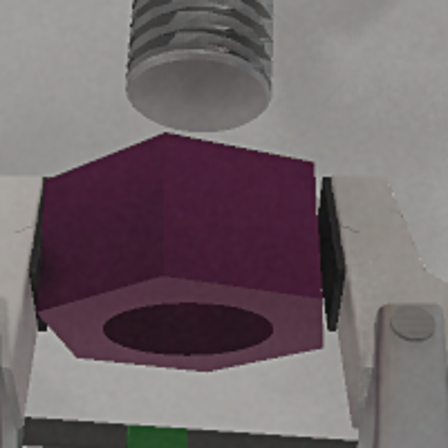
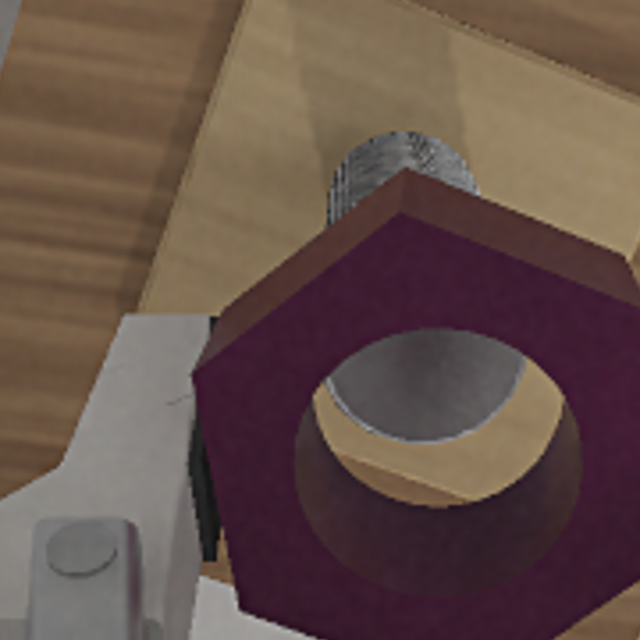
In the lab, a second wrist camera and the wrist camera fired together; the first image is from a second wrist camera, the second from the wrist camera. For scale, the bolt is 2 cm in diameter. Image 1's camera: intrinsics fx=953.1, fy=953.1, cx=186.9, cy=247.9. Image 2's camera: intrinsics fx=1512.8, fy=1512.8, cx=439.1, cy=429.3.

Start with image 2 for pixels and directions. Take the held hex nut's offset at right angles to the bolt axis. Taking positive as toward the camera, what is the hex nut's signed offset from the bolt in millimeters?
+0.8 mm
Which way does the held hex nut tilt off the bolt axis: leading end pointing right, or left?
Right
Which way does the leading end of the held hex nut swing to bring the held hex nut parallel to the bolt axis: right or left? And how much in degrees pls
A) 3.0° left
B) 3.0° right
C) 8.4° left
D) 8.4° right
A
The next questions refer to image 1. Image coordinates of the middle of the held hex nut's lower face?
(188, 203)
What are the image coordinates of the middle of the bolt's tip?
(198, 98)
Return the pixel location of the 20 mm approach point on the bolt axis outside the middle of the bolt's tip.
(190, 237)
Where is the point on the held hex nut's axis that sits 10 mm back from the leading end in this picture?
(188, 276)
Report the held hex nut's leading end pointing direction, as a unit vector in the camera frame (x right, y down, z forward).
[0.00, -0.92, 0.39]
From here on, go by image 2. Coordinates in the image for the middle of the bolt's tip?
(424, 347)
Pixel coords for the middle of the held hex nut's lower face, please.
(438, 390)
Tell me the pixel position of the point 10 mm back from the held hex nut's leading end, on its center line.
(438, 433)
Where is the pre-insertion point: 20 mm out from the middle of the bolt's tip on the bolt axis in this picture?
(435, 421)
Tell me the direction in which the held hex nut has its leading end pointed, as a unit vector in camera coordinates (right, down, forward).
[0.00, -0.34, 0.94]
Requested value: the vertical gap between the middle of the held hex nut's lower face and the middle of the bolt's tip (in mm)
14.9 mm
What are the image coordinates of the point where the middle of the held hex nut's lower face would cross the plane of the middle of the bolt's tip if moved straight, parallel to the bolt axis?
(429, 338)
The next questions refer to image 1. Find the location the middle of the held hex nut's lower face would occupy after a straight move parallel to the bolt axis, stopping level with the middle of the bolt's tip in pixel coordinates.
(194, 101)
